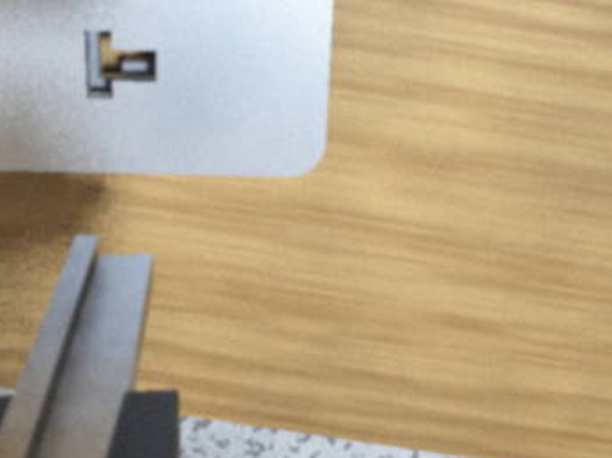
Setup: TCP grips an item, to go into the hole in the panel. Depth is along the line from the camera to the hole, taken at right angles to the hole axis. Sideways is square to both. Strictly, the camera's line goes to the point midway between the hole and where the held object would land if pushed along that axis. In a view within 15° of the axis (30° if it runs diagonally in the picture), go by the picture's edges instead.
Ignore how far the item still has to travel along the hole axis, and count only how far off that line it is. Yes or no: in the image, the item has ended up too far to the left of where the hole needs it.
No

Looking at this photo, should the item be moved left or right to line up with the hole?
It should be moved left.

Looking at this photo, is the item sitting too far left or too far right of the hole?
It's sitting too far right.

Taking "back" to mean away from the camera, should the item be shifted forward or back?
forward

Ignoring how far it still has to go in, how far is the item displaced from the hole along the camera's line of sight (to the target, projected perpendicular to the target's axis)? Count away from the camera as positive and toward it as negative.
+25.1 mm

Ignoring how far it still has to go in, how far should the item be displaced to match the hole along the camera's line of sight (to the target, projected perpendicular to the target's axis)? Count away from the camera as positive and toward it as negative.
-25.1 mm

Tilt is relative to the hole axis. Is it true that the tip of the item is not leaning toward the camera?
Yes
